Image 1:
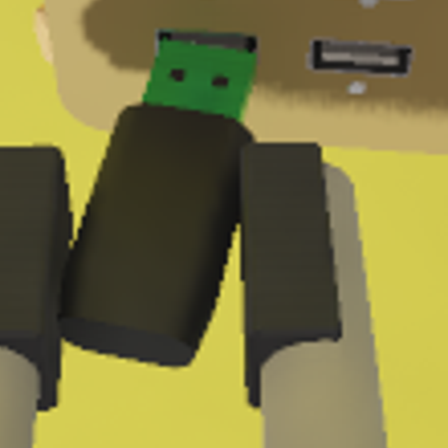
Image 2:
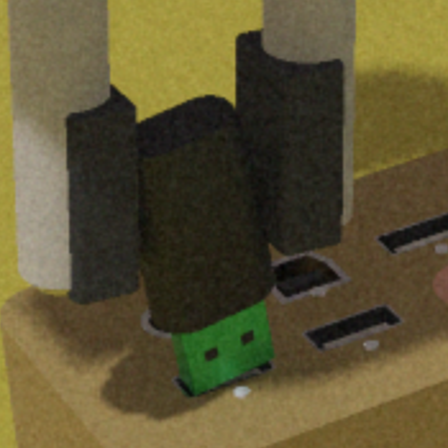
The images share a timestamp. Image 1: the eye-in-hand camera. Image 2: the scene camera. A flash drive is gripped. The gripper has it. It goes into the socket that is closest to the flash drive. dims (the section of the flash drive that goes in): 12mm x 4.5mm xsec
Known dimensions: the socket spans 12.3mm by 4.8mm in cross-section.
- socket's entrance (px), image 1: [206, 47]
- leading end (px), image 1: [209, 56]
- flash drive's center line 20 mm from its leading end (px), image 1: [171, 183]
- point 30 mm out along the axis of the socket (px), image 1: [180, 239]
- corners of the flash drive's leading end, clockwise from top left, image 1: [162, 37], [256, 51], [256, 76], [163, 61]
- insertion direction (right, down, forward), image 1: [0.09, -0.77, 0.63]
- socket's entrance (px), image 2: [223, 373]
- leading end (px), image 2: [228, 368]
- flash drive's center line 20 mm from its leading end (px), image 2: [204, 254]
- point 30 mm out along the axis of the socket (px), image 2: [206, 180]
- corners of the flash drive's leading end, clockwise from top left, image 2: [179, 378], [260, 340], [276, 358], [195, 397]
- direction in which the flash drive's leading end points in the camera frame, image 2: [0.07, 0.74, 0.67]
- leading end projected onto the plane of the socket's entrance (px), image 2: [228, 374]
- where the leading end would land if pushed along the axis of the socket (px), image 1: [210, 51]
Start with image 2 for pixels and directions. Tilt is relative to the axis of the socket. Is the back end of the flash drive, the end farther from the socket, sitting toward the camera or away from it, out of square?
Toward the camera
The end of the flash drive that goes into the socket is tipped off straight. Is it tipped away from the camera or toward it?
away
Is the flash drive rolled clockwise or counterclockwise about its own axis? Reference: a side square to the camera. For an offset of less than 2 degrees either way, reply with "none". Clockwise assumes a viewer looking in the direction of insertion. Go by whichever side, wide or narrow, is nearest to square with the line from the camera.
counterclockwise
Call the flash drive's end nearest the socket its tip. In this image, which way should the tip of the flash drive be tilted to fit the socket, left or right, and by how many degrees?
Left, 5 degrees
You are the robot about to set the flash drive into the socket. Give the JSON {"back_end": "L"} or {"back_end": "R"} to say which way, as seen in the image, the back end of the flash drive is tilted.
{"back_end": "L"}
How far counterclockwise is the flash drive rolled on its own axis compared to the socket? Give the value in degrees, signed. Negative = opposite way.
0
